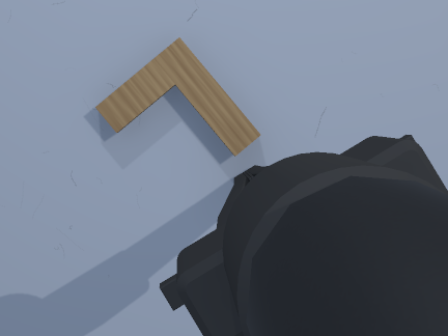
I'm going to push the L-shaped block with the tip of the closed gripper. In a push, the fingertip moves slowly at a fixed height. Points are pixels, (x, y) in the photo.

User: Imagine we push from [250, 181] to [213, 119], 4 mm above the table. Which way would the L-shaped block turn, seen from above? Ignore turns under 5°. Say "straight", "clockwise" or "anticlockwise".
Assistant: anticlockwise
